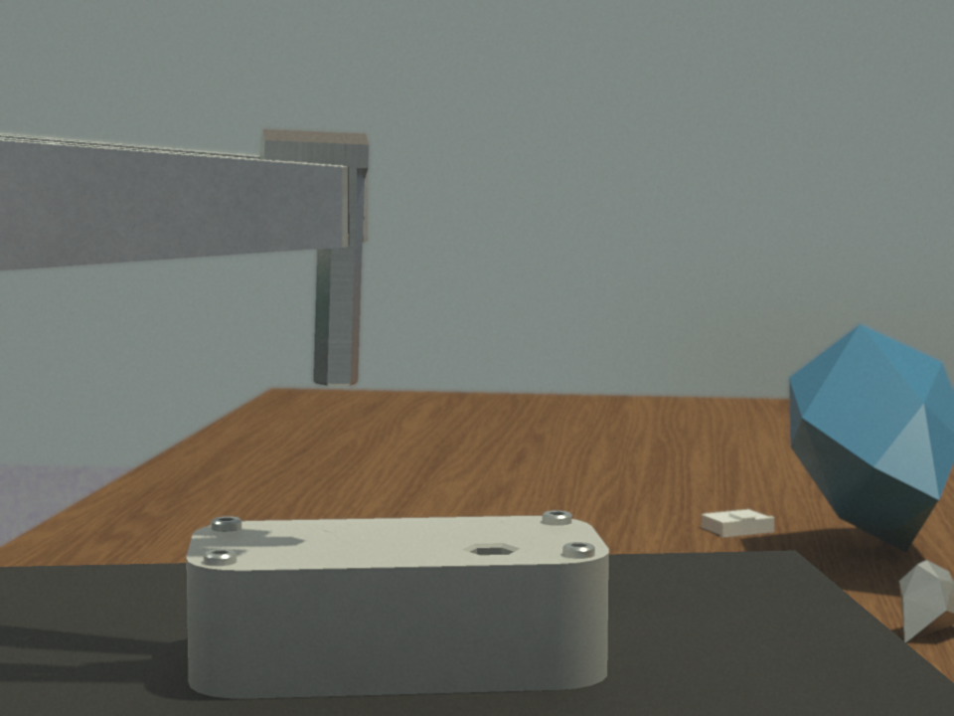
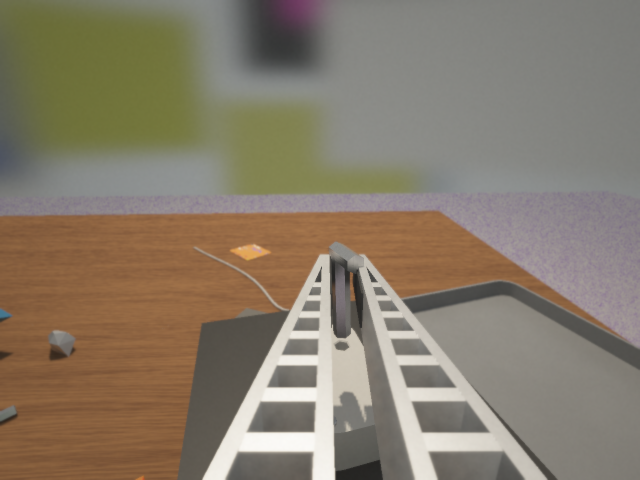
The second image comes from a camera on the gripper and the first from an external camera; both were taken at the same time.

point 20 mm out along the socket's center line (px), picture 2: [342, 312]
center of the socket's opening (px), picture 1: [491, 549]
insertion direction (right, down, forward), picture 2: [0.00, 0.94, 0.33]
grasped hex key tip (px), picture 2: [342, 334]
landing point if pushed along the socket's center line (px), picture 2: [341, 382]
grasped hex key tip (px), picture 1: [335, 384]
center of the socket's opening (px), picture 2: [341, 345]
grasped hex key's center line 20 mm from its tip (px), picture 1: [339, 262]
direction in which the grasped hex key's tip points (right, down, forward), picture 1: [-0.04, 1.00, 0.09]
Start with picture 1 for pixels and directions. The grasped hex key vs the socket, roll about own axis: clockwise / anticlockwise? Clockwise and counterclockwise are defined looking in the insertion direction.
anticlockwise
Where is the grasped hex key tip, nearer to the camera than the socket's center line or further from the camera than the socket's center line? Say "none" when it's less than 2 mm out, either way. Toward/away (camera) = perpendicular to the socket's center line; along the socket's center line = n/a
further
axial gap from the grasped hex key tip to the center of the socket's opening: 26.1 mm
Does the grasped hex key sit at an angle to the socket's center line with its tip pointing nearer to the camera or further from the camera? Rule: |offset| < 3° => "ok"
ok
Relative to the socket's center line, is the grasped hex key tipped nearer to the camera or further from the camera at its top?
further
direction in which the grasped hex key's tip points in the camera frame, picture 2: [0.03, 0.95, 0.30]
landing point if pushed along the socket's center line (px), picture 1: [336, 540]
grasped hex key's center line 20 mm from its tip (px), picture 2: [341, 292]
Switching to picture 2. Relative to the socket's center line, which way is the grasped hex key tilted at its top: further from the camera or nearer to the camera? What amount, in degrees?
further, 2°
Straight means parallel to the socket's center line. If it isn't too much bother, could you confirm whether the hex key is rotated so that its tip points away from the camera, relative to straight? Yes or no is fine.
No
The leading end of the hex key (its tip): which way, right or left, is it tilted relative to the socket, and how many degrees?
Right, 2°
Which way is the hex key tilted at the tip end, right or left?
Right
